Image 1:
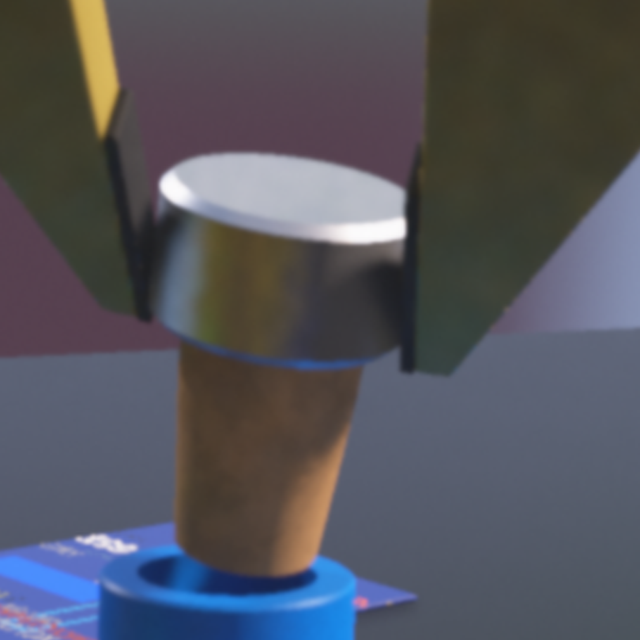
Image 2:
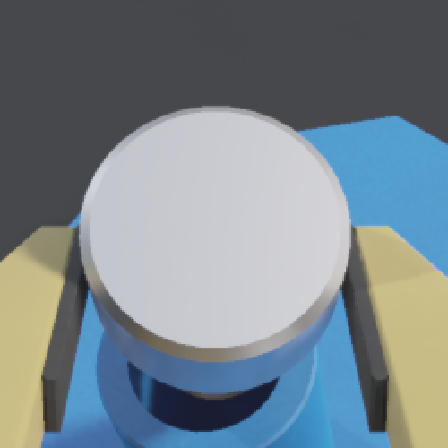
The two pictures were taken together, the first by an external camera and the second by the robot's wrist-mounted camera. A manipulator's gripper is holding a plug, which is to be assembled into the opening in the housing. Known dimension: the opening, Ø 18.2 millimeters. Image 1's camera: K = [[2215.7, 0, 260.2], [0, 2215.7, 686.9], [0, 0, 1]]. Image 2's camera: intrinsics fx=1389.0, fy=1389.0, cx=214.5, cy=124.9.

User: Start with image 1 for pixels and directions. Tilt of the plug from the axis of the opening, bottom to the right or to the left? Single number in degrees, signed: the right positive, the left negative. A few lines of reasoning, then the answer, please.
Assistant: Bottom at [245, 544]
30 mm back along its center line: [285, 256]
If it were straight, that would be at [254, 242]
The difference has a component of 30.7 px to the right
At about 10.49 px/mm, that's 30.7 / 10.49 = 2.9 mm
Its rear end leans asin(2.9 / 30) = 6° that way, so its bottom points to the left
So: -6
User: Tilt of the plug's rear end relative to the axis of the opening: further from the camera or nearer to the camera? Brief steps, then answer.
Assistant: If it were straight, the plug would be seen about 76° from end-on
It's seen about 66° from end-on
Its rear end leans 76 - 66 = 10° nearer to the camera, so its bottom points further from the camera
So: Nearer
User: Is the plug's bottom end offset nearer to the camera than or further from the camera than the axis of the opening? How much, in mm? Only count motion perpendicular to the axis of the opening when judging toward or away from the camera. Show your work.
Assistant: Image 1: bottom at [245, 544], opening at [227, 573]
Image 2: bottom at [215, 336], opening at [205, 357]
Let g be the gap along the axis, d the offset away from image 1's camera, and s the offset to the right in image 1
s ≈ 1.7 mm
In image 1 it looks 2.9 mm out along the axis: 0.97 g + 0.25 d = 2.9
In image 2 it looks 1.8 mm out along the axis: 0.43 g + 0.9 d - 0.1 s = 1.8
Solving: g = 2.8 mm, d = 0.9 mm
So: 0.9 mm further
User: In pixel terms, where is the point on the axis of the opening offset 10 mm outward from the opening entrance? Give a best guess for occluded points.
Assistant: [230, 475]
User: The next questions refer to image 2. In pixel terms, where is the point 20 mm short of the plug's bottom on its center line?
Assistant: [215, 282]
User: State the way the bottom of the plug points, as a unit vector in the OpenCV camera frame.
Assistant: [0.00, 0.41, 0.91]
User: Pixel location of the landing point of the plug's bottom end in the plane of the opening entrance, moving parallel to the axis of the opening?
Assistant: [218, 346]
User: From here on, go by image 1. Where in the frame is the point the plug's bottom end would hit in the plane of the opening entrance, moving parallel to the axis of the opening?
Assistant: [244, 571]
